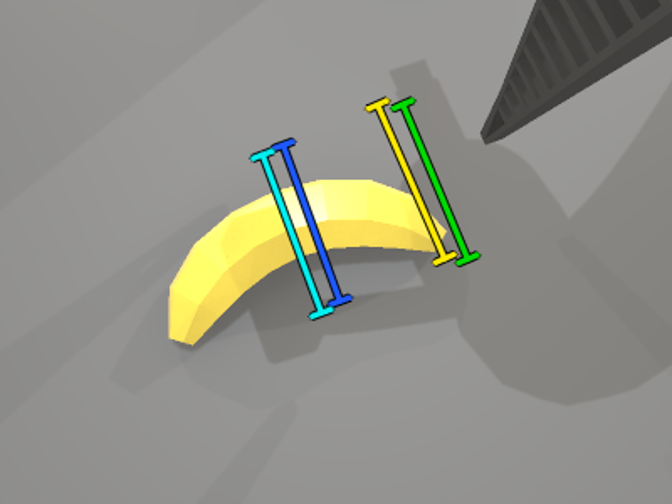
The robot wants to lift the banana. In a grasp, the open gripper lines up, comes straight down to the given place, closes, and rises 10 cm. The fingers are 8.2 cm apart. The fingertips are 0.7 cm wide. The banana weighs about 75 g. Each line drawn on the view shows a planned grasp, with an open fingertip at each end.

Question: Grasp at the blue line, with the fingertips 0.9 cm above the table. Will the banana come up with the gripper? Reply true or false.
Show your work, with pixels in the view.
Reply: Open fingertips: (283, 145) and (339, 301)
Way in: clear.
The fingers overlap it by 2.0 cm from their tips.
Width at the pads: 3.3 cm
Once gripped, the pads press on it about 5° from head-on.
Weight: about 75 g
Center of mass: (293, 238), 1.2 cm horizontally from the middle of where it's gripped
The pads can hold that.
Answer: true
